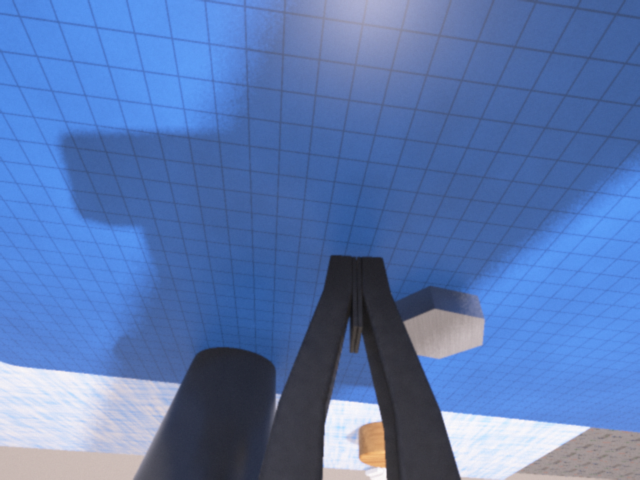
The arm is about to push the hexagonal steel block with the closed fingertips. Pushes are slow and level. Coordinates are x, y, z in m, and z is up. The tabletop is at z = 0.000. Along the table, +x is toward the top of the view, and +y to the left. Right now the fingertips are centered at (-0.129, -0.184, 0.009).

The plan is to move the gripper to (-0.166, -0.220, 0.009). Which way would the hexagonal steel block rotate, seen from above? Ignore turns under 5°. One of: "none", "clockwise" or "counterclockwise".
none

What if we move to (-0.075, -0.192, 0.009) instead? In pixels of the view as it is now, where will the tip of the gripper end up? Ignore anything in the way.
(392, 164)
